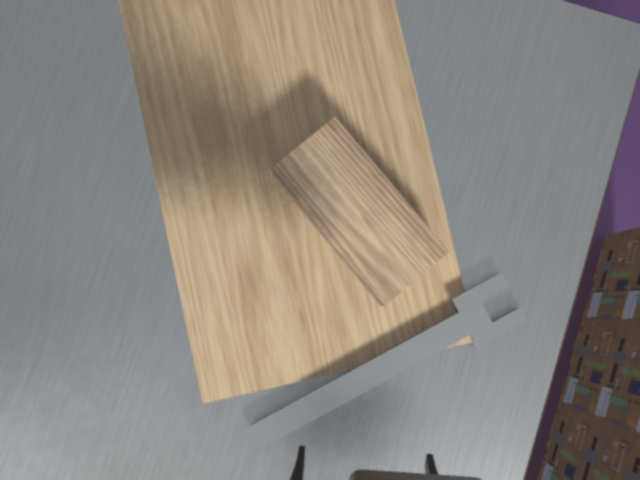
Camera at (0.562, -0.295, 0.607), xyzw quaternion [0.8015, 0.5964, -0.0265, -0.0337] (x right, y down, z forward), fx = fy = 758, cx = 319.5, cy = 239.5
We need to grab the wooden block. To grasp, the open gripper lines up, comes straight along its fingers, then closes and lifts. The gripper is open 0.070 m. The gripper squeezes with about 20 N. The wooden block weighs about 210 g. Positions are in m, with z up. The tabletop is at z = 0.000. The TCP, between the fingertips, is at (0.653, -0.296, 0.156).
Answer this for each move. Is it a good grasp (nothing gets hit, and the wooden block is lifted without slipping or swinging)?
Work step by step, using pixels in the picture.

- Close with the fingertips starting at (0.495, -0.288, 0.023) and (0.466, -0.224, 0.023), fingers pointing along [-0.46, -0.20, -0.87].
Open fingertips: (304, 219) and (372, 161)
Their height above the table: 0.023 m
Way in: clear.
The fingers overlap it by 0.024 m from their tips.
Width at the pads: 0.063 m
Once gripped, the pads press on it head-on.
Weight: about 210 g
Center of mass: (358, 213)
The pads can hold that.
Answer: Yes.
